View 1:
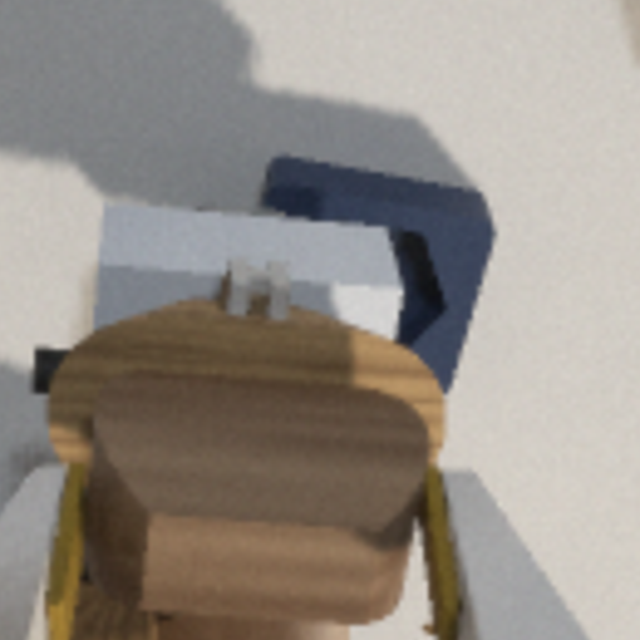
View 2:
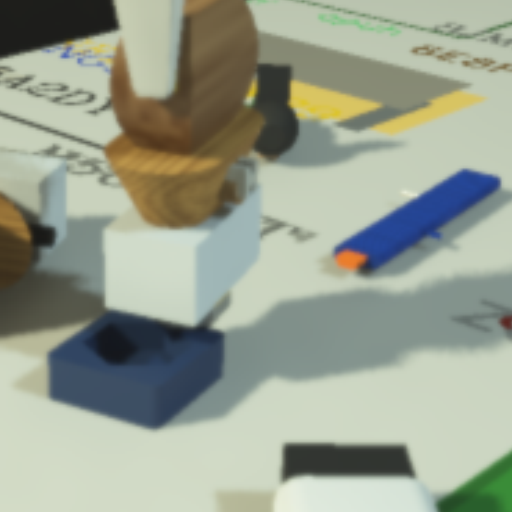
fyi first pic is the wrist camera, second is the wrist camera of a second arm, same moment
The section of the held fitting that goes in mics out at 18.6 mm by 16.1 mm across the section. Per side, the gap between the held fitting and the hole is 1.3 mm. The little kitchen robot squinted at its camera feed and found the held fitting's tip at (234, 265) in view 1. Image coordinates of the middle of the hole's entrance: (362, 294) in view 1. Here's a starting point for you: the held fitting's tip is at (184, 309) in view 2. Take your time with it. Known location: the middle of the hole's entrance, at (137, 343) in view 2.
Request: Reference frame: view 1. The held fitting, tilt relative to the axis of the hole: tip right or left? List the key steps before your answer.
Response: Tip at (234, 265)
50 mm back along its center line: (253, 493)
If it were straight, that would be at (226, 488)
The difference has a component of 26.3 px right
At about 10.6 px/mm, that's 26.3 / 10.6 = 2.5 mm
Its rear end leans asin(2.5 / 50) = 3° that way, so its tip points left
Answer: left
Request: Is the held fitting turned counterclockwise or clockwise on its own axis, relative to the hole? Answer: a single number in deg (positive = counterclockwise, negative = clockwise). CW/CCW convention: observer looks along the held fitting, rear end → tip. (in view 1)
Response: 5
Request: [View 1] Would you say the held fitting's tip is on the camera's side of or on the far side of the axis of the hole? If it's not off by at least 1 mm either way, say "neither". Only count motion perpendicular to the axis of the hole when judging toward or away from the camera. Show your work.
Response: View 1: tip at (234, 265), hole at (362, 294)
View 2: tip at (184, 309), hole at (137, 343)
Let g be the gap along the axis, d the offset away from view 1's camera, and s the offset to the right in view 1
s ≈ -15.3 mm
In view 1 it looks -5.4 mm out along the axis: 0.44 g + 0.9 d + 0.08 s = -5.4
In view 2 it looks 7.0 mm out along the axis: 0.9 g + 0.12 d - 0.42 s = 7.0
Solving: g = 1.3 mm, d = -5.3 mm
Answer: camera's side
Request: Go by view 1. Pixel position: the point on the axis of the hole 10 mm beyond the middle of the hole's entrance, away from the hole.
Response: (366, 332)
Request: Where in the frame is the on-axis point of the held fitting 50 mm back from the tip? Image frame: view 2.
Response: (186, 66)
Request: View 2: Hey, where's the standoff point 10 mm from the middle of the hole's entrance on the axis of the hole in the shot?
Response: (138, 296)
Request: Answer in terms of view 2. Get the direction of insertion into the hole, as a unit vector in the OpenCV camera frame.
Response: [-0.04, 0.88, 0.48]
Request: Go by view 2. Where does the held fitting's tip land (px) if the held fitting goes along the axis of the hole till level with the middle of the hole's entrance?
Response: (184, 315)
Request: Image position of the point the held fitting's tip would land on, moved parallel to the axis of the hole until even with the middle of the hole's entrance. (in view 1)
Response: (234, 261)
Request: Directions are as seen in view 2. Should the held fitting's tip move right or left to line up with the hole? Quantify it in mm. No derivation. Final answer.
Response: left, 9.0 mm
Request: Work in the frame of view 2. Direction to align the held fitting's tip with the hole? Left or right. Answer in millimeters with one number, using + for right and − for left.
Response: -9.0
